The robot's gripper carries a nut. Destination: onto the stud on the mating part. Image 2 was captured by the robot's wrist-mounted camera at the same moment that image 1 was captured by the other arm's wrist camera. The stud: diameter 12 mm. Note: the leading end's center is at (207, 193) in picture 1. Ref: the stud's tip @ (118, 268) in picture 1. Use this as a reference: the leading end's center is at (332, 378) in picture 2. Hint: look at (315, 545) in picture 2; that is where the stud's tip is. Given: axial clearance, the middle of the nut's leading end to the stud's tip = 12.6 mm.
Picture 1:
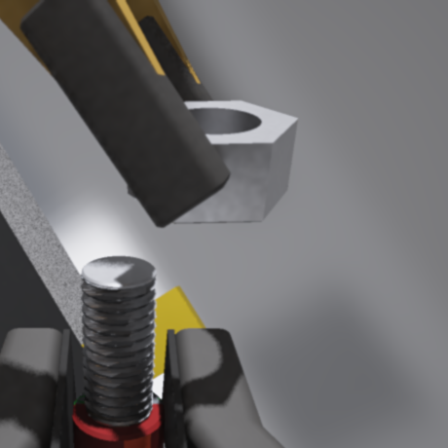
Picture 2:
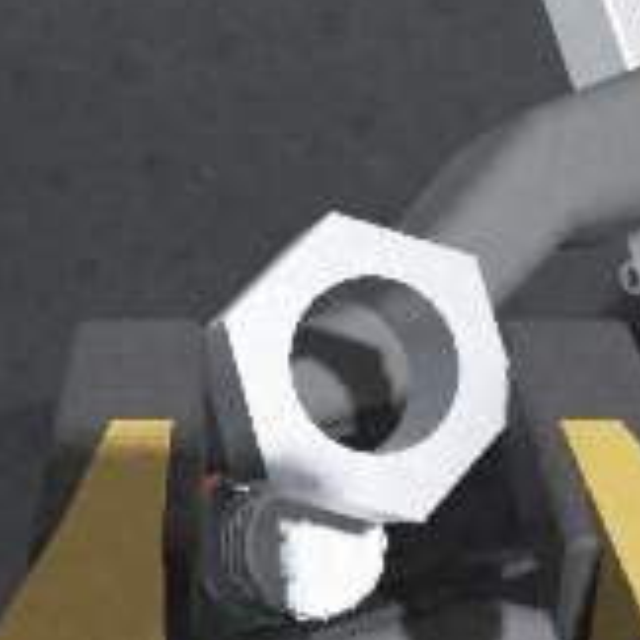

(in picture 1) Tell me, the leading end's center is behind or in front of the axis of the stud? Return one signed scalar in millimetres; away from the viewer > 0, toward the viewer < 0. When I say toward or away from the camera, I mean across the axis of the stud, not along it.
-2

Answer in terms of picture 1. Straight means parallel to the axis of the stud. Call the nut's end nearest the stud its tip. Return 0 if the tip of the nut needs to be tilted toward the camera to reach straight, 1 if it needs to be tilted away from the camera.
0
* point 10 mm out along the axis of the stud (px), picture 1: (118, 205)
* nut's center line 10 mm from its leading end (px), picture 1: (212, 121)
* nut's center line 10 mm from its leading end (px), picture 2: (374, 363)
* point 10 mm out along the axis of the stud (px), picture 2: (337, 548)
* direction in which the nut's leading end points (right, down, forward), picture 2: [-0.23, 0.26, 0.94]
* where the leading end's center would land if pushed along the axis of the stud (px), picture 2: (306, 392)
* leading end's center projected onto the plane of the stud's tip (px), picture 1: (201, 276)

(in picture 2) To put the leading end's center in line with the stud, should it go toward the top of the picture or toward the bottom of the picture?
down

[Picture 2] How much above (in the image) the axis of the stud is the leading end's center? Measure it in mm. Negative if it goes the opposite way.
13
